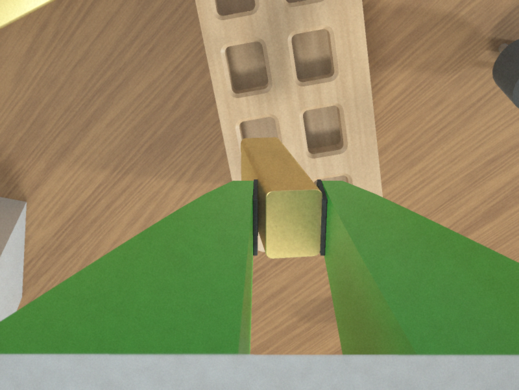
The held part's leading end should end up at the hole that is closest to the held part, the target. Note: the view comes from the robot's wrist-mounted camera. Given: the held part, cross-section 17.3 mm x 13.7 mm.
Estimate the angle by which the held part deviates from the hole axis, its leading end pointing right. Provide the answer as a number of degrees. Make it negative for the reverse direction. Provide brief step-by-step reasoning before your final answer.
Leading end at (260, 162)
50 mm back along its center line: (285, 209)
If it were straight, that would be at (259, 216)
The difference has a component of 26.1 px right
At about 3.84 px/mm, that's 26.1 / 3.84 = 6.8 mm
Its rear end leans asin(6.8 / 50) = 8° that way, so its leading end points left
=> -8
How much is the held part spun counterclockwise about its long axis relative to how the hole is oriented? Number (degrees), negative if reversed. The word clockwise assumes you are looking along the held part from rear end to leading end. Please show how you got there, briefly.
Across its leading end, its midline runs from (240, 162) to (279, 161)
Matched to the hole, that would run from (241, 166) to (279, 158)
So it's rolled about 10° clockwise
=> -10
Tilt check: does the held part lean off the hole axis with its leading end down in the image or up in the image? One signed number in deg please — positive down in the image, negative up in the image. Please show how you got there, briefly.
Leading end at (260, 162)
50 mm back along its center line: (285, 209)
If it were straight, that would be at (259, 216)
The difference has a component of 6.1 px up in the image
At about 3.58 px/mm, that's 6.1 / 3.58 = 1.7 mm
Its rear end leans asin(1.7 / 50) = 2° that way, so its leading end points down in the image
=> 2
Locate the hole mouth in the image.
(260, 142)
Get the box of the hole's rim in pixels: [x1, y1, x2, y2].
[238, 116, 281, 166]
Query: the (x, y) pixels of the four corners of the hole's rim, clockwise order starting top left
(238, 123), (274, 116), (281, 160), (246, 166)
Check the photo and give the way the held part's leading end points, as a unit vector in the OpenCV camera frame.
[-0.13, -0.30, 0.94]
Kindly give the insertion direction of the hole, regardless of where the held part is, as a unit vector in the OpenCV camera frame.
[0.01, -0.34, 0.94]
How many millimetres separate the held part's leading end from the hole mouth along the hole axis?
Can't tell exactly from nearly end-on: roughly 17 to 40 mm. A look from the side would help.
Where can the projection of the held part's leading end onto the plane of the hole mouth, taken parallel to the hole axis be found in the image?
(260, 139)
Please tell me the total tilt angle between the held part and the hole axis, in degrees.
8°
